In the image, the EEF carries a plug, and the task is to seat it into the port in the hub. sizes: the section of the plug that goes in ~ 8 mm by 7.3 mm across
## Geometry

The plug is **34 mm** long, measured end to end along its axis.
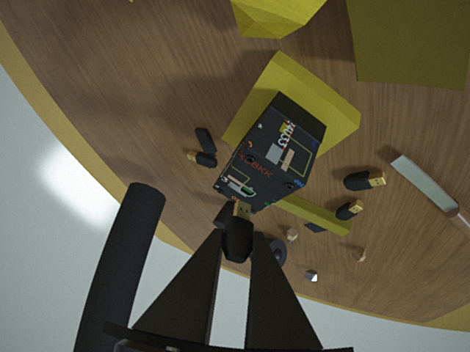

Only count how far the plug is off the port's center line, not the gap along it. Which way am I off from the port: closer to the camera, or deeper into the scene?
Closer to the camera.
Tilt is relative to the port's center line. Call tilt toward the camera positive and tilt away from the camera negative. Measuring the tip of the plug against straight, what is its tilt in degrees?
-17°
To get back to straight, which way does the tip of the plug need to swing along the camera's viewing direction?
Toward the camera
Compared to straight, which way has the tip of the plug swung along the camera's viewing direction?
Away from the camera
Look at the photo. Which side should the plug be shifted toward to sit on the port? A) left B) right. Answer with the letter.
A
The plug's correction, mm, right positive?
-1 mm
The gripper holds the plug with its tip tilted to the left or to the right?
The tip is tilted to the left.
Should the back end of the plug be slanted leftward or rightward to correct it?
It should be slanted leftward.
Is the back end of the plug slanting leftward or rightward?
It slants rightward.
